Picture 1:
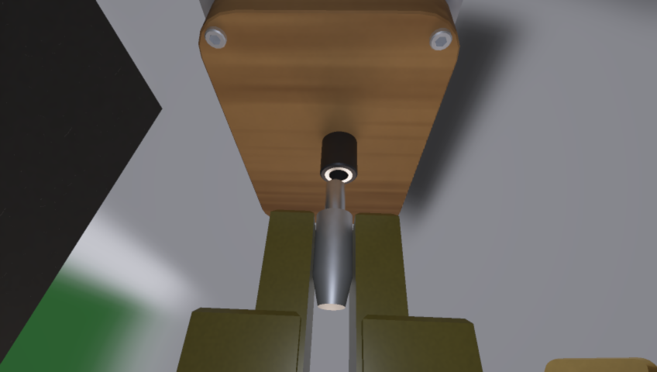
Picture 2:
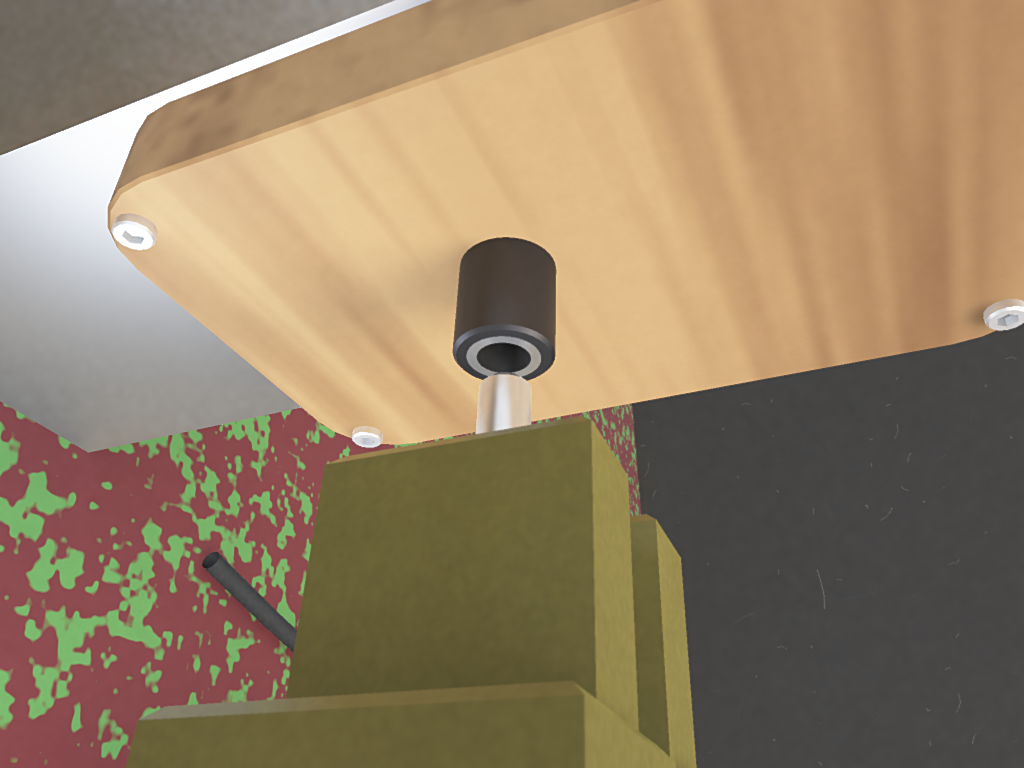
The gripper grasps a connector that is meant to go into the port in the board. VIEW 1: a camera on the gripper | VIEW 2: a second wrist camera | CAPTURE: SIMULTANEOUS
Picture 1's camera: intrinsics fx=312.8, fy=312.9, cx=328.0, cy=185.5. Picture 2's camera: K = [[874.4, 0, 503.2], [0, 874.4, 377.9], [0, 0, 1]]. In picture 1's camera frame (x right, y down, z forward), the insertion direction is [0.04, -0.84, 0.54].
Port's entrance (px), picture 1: (338, 175)
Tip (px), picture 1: (335, 182)
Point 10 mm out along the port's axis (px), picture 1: (337, 205)
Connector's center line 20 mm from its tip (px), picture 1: (333, 249)
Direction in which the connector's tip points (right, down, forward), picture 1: [0.04, -0.83, 0.55]
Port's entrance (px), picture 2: (503, 357)
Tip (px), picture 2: (505, 381)
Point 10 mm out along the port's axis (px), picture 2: (499, 441)
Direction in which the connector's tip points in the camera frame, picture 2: [0.05, -0.84, 0.54]
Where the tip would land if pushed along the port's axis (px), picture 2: (506, 361)
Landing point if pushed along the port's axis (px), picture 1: (335, 175)
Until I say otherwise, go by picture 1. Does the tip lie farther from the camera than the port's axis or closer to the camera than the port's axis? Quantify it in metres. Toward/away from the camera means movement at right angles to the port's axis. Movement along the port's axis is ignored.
0.0000 m
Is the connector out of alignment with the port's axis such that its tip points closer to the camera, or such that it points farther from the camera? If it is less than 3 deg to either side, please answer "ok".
ok
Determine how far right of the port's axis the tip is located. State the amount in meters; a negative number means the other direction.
-0.0008
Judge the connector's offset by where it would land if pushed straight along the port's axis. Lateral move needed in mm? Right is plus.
0.8 mm
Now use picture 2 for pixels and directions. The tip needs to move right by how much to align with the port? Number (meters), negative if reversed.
-0.0003
